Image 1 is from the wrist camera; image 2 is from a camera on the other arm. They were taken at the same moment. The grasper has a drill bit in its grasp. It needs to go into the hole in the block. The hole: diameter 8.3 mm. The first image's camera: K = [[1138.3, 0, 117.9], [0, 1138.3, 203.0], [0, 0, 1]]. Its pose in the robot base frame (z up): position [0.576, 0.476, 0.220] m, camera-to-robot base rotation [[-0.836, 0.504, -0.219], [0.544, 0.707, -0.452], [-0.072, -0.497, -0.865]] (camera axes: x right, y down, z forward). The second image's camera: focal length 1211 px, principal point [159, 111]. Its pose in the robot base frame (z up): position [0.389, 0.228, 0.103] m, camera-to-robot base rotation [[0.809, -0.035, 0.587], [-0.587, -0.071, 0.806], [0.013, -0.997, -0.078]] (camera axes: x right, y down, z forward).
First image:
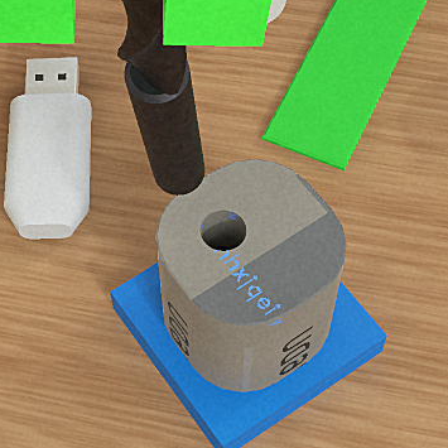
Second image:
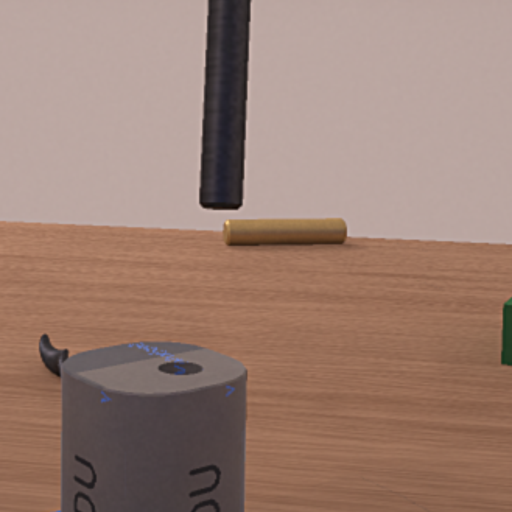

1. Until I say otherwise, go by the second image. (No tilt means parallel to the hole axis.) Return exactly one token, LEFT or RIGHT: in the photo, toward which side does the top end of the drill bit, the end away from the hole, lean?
RIGHT
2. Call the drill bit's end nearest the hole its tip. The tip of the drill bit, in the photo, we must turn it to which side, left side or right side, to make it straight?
right
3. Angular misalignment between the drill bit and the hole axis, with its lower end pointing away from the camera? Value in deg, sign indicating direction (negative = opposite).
-14
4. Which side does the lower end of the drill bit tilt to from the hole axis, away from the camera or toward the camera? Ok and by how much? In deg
Toward, 14°
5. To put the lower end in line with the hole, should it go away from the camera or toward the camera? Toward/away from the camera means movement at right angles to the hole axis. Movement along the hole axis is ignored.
Toward
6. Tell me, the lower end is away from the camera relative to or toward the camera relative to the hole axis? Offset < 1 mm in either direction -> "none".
Away
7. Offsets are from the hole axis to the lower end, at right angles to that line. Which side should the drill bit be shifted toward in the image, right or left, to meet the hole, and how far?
Left, 6.8 mm
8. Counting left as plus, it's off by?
-6.8 mm
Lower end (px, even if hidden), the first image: [179, 171]
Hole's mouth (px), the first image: [223, 230]
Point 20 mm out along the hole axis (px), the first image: [224, 172]
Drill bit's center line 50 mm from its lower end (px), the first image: [149, 38]
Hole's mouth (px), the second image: [180, 368]
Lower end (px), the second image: [220, 208]
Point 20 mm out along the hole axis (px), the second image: [182, 258]
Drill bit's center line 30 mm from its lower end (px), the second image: [227, 48]
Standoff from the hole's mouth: 28.3 mm
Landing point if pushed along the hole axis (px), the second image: [218, 360]
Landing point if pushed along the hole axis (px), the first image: [183, 255]
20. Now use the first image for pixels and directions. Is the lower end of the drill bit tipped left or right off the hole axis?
Right
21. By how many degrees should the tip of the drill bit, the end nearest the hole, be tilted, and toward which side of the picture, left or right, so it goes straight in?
3° to the left
